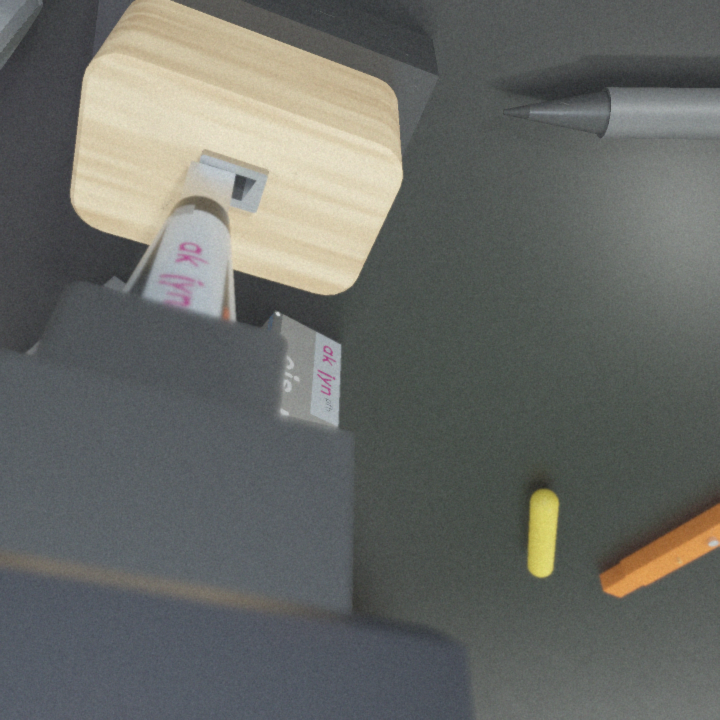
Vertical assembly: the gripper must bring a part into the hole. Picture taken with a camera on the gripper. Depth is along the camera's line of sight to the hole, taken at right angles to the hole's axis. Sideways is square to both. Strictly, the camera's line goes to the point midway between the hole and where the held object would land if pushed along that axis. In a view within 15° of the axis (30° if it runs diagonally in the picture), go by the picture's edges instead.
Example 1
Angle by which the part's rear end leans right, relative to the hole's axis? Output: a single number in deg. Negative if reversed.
1
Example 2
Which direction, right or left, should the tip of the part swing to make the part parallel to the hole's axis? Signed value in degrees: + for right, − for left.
1
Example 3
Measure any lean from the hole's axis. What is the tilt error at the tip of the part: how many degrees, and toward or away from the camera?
6° away from the camera
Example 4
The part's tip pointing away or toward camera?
away
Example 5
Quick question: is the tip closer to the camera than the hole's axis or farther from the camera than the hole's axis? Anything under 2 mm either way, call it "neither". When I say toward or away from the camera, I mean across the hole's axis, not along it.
neither
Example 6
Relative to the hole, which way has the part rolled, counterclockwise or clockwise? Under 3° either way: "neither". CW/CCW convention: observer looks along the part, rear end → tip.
neither
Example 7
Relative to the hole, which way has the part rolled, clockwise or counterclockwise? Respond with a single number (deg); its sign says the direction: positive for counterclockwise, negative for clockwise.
1
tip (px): (210, 177)
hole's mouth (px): (229, 184)
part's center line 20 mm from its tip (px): (198, 228)
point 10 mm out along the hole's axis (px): (222, 213)
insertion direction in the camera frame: [0.01, -0.69, 0.72]
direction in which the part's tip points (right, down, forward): [-0.05, -0.63, 0.78]
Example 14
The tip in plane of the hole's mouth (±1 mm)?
yes
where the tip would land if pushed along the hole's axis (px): (211, 176)
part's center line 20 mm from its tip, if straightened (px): (193, 237)
